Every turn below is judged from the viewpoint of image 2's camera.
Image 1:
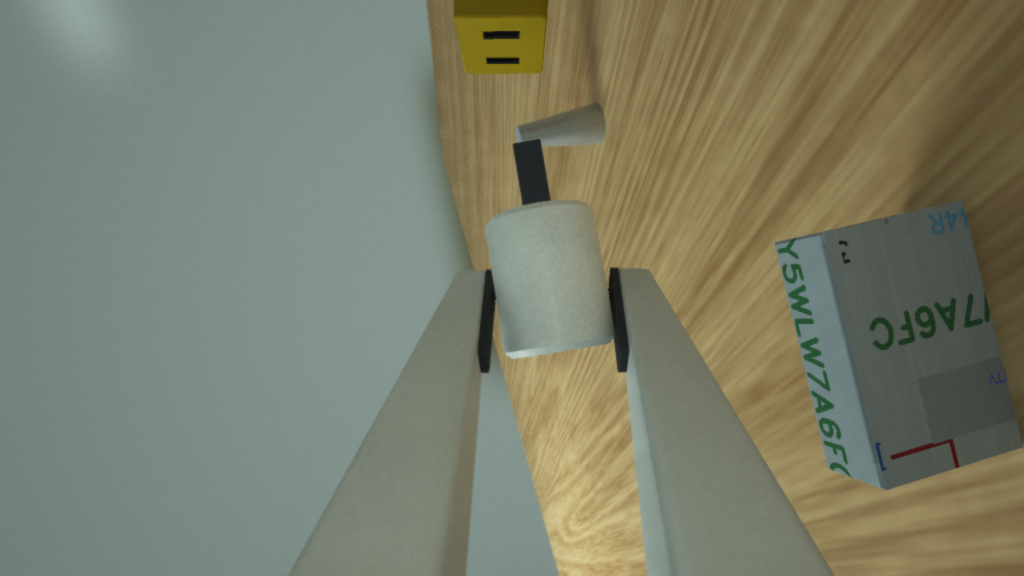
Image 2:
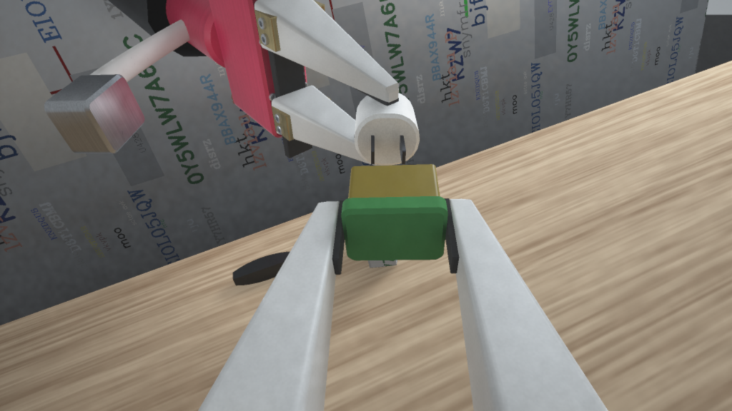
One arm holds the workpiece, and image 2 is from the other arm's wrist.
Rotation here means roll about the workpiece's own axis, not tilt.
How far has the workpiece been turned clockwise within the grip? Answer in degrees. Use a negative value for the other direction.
0
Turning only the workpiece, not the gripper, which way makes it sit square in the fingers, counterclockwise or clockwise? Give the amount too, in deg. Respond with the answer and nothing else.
0 degrees
